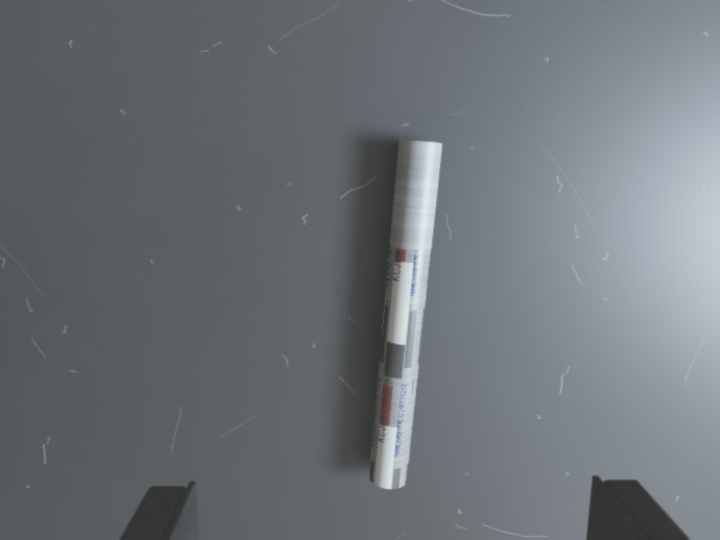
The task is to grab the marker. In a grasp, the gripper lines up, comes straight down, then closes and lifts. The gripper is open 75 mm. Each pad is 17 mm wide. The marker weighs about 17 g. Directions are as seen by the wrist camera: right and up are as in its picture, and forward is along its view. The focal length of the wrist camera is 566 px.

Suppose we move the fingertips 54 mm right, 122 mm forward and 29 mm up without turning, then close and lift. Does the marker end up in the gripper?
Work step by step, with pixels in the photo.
Open fingertips: [418, 315] and [600, 314]
Their height above the table: 5 mm
Way in: a finger hits the marker at [403, 340].
Answer: No
